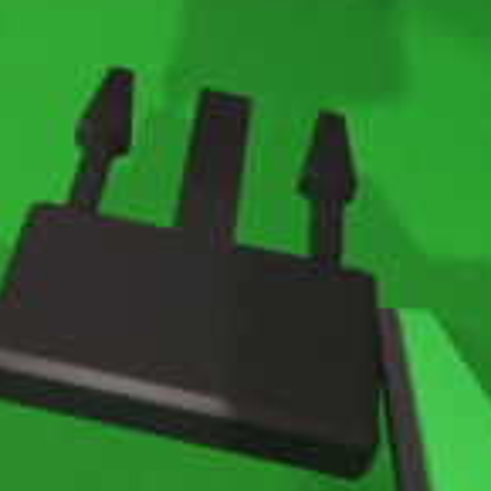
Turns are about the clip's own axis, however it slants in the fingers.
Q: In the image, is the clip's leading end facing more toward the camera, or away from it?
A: away
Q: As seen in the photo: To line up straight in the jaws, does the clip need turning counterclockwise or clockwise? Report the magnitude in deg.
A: 6.5° counterclockwise
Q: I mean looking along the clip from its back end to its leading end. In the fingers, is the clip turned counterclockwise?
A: no
